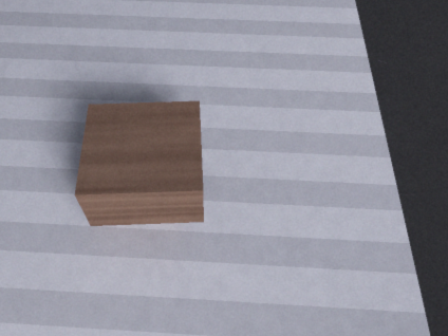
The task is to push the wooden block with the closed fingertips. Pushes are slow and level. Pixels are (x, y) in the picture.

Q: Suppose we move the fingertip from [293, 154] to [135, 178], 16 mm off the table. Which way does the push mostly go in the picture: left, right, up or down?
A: left

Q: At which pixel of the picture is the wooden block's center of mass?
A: [145, 162]

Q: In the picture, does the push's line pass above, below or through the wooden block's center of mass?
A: Below it

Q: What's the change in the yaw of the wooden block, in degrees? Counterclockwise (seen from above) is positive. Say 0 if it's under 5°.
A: -33
